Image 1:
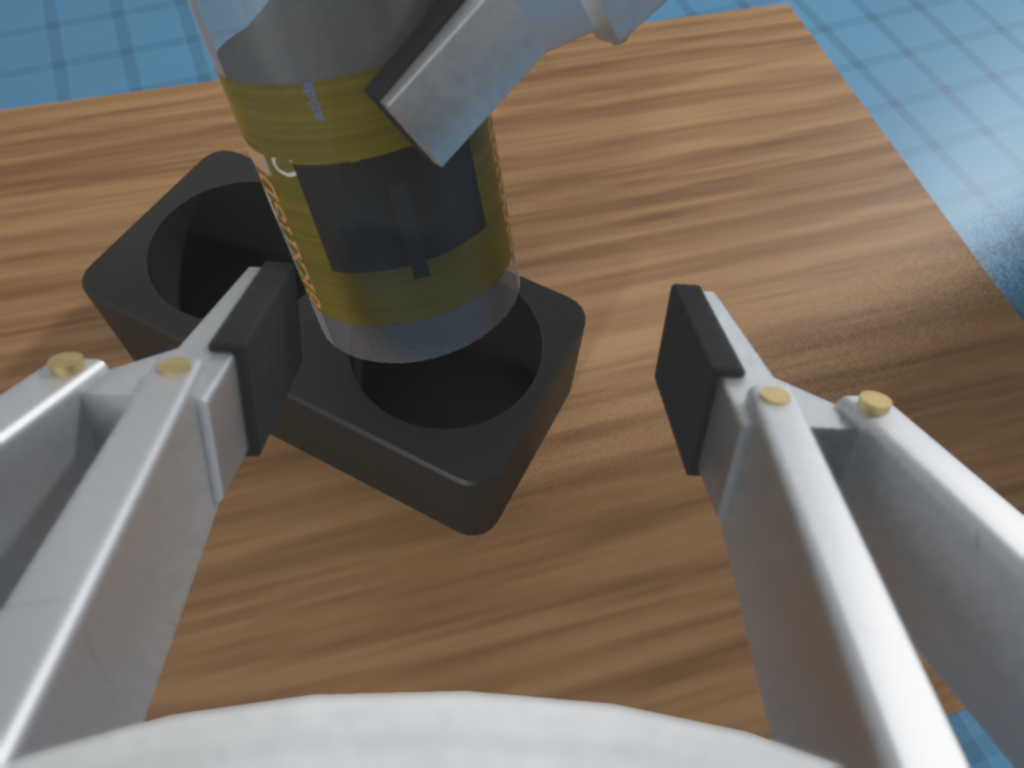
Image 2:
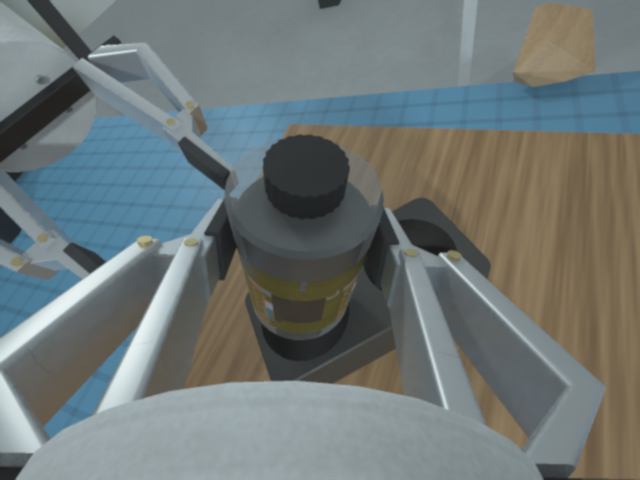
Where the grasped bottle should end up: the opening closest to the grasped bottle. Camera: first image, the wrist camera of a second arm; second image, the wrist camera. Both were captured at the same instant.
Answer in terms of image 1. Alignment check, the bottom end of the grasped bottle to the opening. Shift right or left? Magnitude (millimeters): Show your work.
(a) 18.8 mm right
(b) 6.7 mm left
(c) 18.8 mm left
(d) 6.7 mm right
Lower end at [421, 299], opening at [446, 343]
Gap along the axis ≈ 21.9 mm
Pushed straight in, it lands at [425, 340]
Its miss has a component of 21.0 px left
Scale that way ≈ 3.12 px/mm
Offset = 21.0 / 3.12 = 6.7 mm
Final answer: d

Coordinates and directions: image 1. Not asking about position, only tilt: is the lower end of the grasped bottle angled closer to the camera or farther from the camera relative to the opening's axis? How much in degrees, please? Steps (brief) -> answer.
Lower end at [421, 299]
50 mm back along its center line: [375, 142]
If it were straight, that would be at [409, 174]
The difference has a component of 43.0 px farther from the camera
At about 2.88 px/mm, that's 43.0 / 2.88 = 14.9 mm
Its back end leans asin(14.9 / 50) = 17° that way, so its lower end points closer to the camera
Final answer: Closer, 17°

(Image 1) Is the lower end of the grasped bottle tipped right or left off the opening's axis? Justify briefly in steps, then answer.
Lower end at [421, 299]
50 mm back along its center line: [375, 142]
If it were straight, that would be at [409, 174]
The difference has a component of 32.5 px left
At about 4.08 px/mm, that's 32.5 / 4.08 = 8.0 mm
Its back end leans asin(8.0 / 50) = 9° that way, so its lower end points right
Final answer: Right

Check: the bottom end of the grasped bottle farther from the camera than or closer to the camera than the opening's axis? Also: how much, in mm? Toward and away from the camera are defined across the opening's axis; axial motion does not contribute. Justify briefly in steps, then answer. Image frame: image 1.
Image 1: lower end at [421, 299], opening at [446, 343]
Image 2: lower end at [300, 293], opening at [303, 314]
Let g be the gap along the axis, d the offset away from image 1's camera, and s the offset to the right in image 1
s ≈ -6.7 mm
In image 1 it looks 13.2 mm out along the axis: 0.55 g + 0.83 d + 0.02 s = 13.2
In image 2 it looks 11.2 mm out along the axis: 0.47 g - 0.83 d - 0.29 s = 11.2
Solving: g = 22.1 mm, d = 1.4 mm
Final answer: Farther, 1.4 mm
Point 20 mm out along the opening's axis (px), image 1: [444, 306]
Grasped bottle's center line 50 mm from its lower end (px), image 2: [302, 252]
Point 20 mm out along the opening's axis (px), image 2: [293, 302]
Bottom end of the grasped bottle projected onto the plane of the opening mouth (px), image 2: [310, 306]
